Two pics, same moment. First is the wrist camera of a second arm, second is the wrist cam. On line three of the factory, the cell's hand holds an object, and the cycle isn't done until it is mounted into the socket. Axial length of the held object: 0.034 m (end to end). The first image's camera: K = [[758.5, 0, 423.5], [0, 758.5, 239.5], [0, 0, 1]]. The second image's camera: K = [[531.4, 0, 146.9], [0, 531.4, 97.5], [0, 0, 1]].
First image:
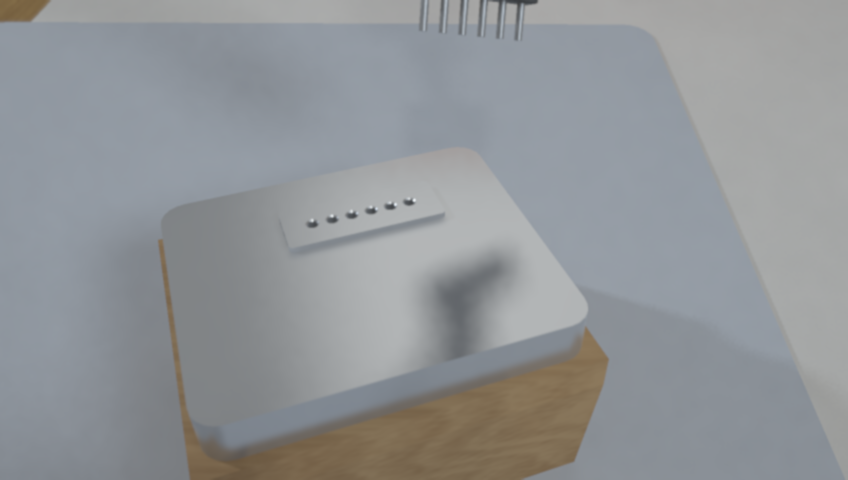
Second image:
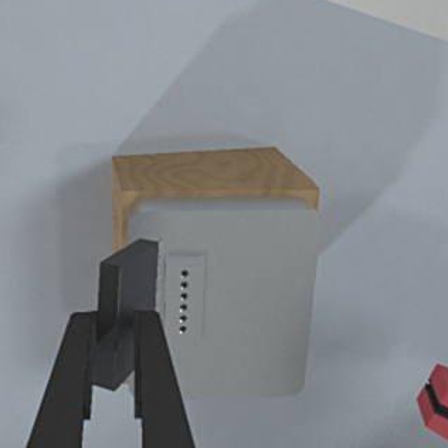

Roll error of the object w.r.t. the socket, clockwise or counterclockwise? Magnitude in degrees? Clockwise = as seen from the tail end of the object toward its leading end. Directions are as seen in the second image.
0°

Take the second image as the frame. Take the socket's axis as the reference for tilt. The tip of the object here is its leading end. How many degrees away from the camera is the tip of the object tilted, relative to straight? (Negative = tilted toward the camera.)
19°

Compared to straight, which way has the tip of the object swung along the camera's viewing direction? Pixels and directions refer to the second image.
Away from the camera

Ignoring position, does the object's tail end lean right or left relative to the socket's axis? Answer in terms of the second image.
left

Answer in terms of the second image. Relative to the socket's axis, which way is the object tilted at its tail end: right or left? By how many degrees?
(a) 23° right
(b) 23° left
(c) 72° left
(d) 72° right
b

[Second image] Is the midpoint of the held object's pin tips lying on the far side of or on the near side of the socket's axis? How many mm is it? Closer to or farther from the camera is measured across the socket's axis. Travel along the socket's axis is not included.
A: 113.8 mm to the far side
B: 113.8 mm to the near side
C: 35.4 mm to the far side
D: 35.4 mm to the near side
D
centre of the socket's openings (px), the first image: [361, 212]
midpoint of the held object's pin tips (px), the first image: [471, 35]
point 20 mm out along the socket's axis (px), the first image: [355, 146]
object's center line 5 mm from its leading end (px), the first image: [473, 14]
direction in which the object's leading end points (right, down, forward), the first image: [-0.07, 0.98, 0.19]
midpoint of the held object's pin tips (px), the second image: [158, 283]
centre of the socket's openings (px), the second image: [183, 302]
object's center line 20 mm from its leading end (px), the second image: [130, 306]
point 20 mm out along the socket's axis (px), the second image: [189, 338]
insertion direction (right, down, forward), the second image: [-0.03, -0.27, 0.96]
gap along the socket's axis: 36.3 mm
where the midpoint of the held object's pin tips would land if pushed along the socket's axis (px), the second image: [153, 224]
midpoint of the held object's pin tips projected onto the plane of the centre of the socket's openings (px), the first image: [468, 159]
